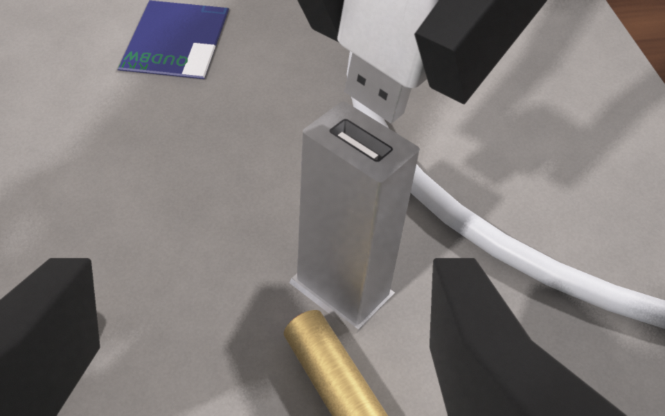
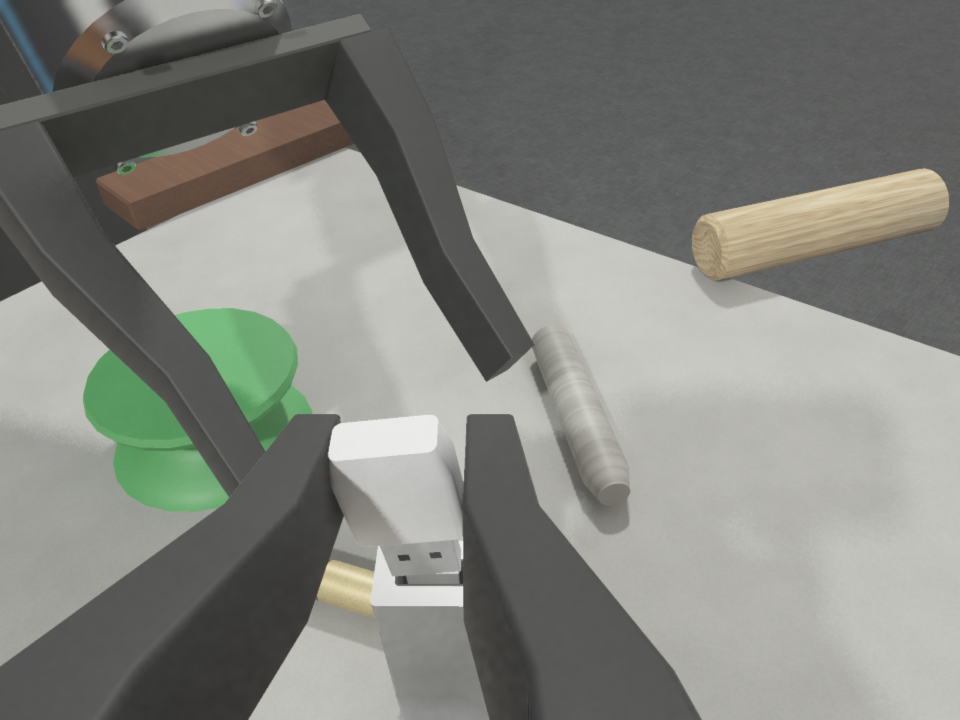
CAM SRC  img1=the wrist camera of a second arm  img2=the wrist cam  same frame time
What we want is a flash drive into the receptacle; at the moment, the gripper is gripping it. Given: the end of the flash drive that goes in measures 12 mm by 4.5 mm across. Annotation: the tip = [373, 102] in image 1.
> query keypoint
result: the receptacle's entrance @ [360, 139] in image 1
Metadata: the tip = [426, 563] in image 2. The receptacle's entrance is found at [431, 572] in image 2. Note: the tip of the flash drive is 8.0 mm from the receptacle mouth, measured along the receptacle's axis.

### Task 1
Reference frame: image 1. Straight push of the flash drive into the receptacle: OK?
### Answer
No. Tilt the flash drive's rear end 5° left and 3° to the far side, pivoting on its tip. Shift the flash drive 1.6 mm left and 2.6 mm to the near side. Then slide it straight in.
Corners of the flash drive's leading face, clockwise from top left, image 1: [343, 92], [357, 81], [404, 113], [391, 124]
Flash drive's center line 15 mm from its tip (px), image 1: [388, 43]
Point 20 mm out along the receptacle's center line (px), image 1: [370, 61]
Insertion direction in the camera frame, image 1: [-0.06, 0.65, 0.76]
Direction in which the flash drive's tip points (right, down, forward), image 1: [-0.13, 0.60, 0.79]
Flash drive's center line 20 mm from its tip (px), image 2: [402, 493]
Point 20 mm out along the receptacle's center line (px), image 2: [421, 506]
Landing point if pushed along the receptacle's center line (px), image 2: [430, 587]
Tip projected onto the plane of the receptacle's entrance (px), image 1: [370, 132]
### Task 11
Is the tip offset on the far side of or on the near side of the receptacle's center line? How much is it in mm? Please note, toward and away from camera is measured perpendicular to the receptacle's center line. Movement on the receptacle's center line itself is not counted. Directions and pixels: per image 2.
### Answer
3.0 mm to the near side
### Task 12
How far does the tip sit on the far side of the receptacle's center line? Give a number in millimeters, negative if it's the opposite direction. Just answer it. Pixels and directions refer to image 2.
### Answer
-3.0
